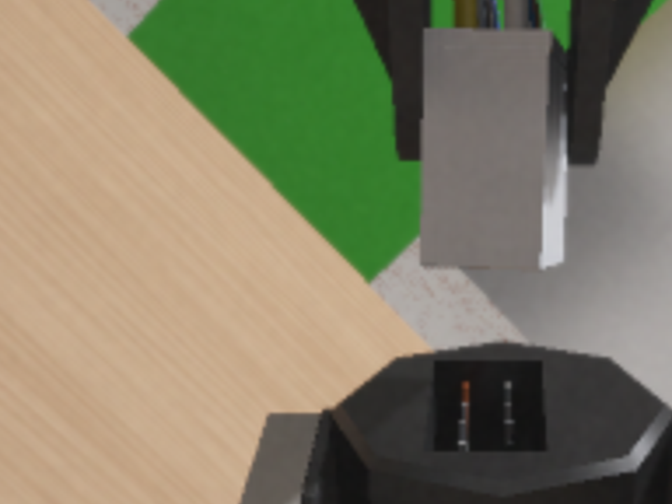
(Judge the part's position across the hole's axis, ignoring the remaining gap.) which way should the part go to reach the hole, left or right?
left
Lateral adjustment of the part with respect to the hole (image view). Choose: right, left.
Left
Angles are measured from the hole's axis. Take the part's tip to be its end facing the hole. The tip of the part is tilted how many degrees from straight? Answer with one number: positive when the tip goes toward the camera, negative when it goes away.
+17°
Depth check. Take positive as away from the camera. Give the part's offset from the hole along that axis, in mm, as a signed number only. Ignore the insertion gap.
+4.7
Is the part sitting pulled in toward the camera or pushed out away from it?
Pushed out away from the camera, 4.7 mm.
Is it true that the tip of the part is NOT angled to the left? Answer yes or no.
no
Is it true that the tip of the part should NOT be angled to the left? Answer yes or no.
yes
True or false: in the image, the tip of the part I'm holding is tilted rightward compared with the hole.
False
